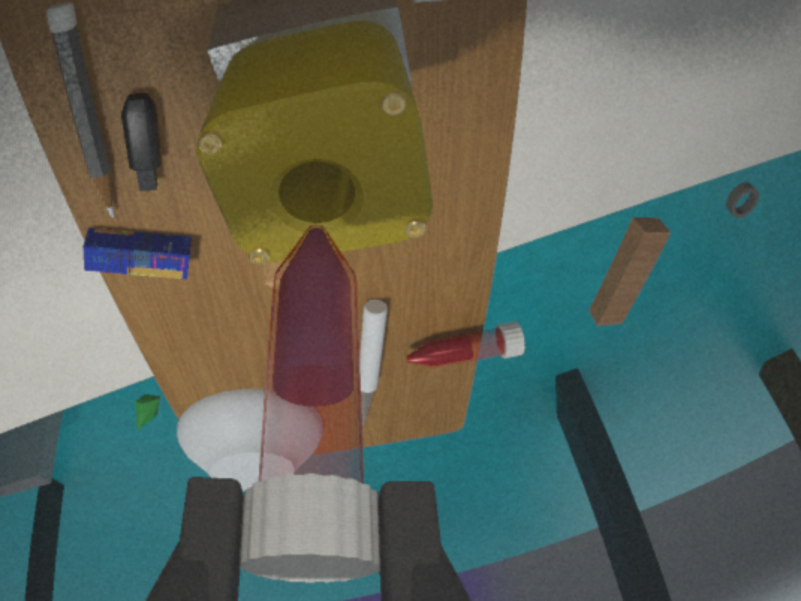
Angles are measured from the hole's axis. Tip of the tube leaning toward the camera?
Yes

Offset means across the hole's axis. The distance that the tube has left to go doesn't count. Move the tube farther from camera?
No

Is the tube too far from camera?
Yes

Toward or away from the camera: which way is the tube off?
Away from the camera
